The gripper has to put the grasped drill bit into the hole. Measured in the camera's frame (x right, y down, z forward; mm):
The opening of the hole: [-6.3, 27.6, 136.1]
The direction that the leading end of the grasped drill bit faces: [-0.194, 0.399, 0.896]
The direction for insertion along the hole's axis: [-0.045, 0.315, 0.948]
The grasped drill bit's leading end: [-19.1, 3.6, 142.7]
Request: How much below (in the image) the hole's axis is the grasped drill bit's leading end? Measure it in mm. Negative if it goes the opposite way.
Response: -24.9

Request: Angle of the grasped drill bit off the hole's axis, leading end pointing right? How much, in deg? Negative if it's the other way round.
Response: -8.6

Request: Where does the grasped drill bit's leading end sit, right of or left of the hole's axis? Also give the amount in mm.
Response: 12.9 mm left
